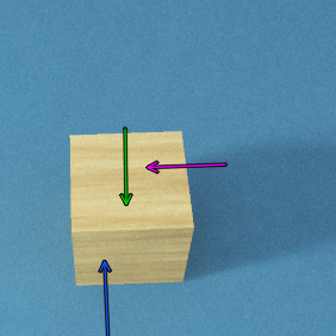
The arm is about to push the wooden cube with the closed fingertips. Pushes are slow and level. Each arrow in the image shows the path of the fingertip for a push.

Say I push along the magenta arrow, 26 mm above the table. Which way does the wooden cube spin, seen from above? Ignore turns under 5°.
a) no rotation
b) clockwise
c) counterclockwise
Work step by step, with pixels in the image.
The push goes from (225, 164) to (147, 167).
In the image, it goes mostly left.
The center of mass is at (127, 210).
The push's line passes above the center of mass.
Pushing left, above the center of mass, turns it counterclockwise.
Answer: c
